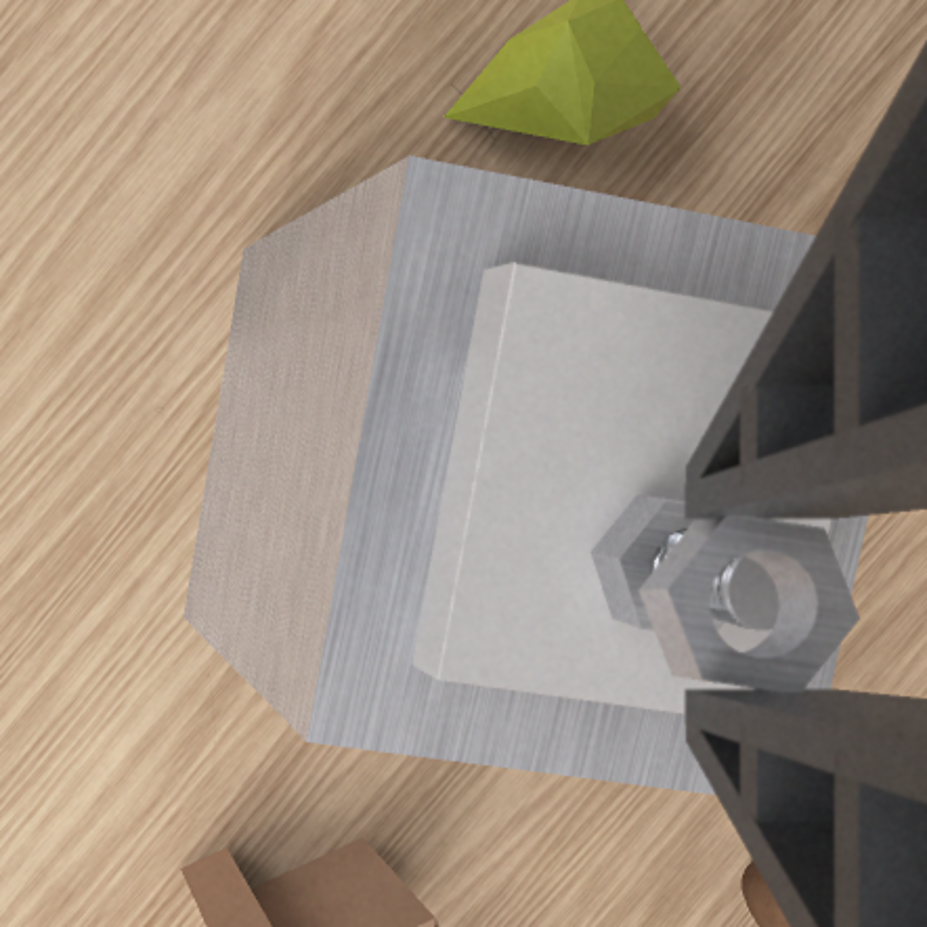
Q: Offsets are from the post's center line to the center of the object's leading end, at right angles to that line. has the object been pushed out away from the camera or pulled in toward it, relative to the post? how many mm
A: pulled in toward the camera, 10.9 mm
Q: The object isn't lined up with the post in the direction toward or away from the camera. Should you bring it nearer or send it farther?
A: Farther
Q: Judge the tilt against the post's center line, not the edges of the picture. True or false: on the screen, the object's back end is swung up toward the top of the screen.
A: True
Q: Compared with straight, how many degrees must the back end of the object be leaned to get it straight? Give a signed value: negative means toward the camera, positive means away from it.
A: +9°
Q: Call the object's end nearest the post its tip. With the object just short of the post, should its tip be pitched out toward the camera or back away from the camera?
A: Out toward the camera
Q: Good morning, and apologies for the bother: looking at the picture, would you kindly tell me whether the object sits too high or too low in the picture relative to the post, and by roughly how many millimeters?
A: Too low, by 2.6 mm
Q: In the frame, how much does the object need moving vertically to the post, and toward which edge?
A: 2.6 mm, toward the top edge
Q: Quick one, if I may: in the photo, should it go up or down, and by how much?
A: Up, 2.6 mm
